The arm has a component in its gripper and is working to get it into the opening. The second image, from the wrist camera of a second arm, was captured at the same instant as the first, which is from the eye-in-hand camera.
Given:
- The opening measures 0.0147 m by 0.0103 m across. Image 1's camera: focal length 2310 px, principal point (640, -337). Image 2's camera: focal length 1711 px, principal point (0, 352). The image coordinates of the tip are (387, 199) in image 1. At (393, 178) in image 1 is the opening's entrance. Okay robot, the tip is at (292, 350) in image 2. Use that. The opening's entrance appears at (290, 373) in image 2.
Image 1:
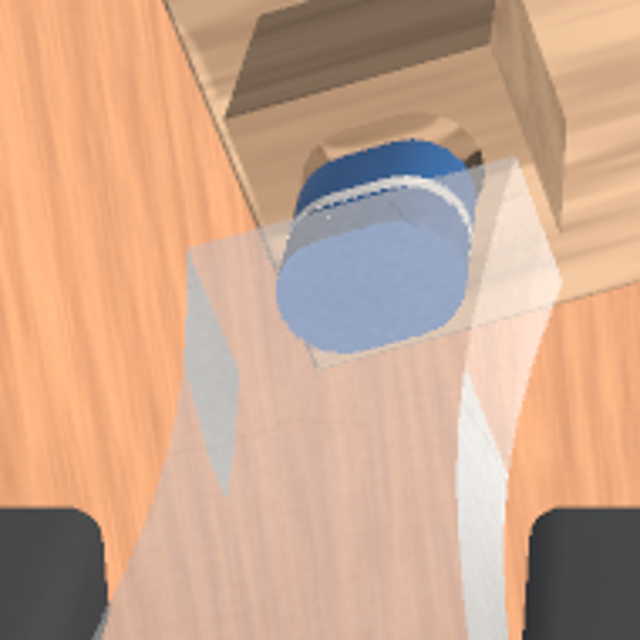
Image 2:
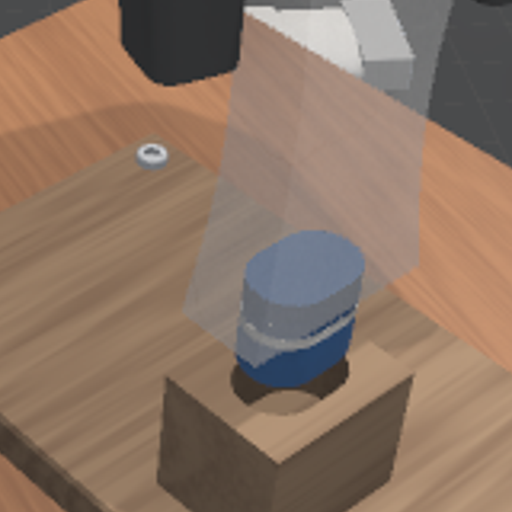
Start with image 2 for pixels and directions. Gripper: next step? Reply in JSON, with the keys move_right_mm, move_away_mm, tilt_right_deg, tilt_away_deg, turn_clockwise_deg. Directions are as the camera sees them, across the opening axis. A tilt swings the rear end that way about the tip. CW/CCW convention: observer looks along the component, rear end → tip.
{"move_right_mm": 0.2, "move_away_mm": -0.1, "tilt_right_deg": 0, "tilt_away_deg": 0, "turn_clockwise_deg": 0}
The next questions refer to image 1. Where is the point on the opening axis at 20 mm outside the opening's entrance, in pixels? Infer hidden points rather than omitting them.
(364, 325)
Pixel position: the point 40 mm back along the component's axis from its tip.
(323, 545)
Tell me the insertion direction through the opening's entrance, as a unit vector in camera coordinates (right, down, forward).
[0.00, -0.31, 0.95]
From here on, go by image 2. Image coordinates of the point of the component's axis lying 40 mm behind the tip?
(340, 46)
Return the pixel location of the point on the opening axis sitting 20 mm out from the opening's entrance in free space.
(311, 237)
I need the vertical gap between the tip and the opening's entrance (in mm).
3.5 mm
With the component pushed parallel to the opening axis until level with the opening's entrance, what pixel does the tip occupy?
(288, 372)
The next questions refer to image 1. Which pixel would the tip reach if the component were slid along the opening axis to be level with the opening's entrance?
(392, 175)
